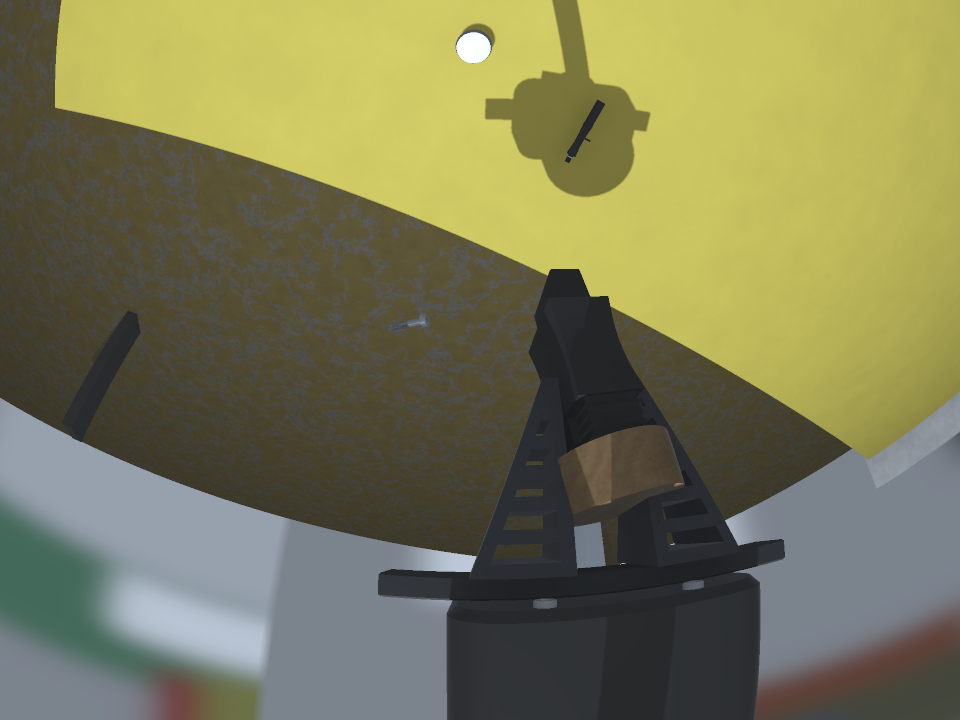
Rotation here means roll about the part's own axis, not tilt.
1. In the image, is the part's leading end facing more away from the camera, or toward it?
Away
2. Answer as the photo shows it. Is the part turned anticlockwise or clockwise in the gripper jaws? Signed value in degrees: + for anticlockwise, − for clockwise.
-6
